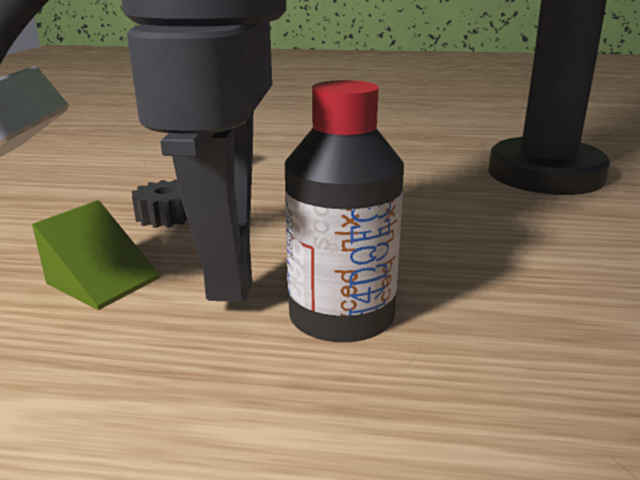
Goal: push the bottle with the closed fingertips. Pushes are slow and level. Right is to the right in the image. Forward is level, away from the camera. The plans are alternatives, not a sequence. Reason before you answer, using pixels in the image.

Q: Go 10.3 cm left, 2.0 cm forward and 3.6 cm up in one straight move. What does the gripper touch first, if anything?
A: Path of the gripper's tip: [229, 290] to [25, 210]
Height above the table: 1.0 cm to 4.6 cm
Nothing is in the way.
Answer: Nothing

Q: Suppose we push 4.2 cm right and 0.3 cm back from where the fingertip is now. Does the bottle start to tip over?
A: Center of mass: [343, 226]
Path: [229, 290] to [313, 293]
The push is 1.0 cm up, and the edge of the base is 2.6 cm past the center of mass.
Tipping takes table friction over about 2.6, and most tables have less.
Answer: No.

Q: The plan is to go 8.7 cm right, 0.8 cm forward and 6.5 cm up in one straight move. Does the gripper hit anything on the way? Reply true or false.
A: Path of the gripper's tip: [229, 290] to [408, 161]
Height above the table: 1.0 cm to 7.5 cm
After 2.5 cm, a finger hits the bottle at [287, 267].
Answer: true
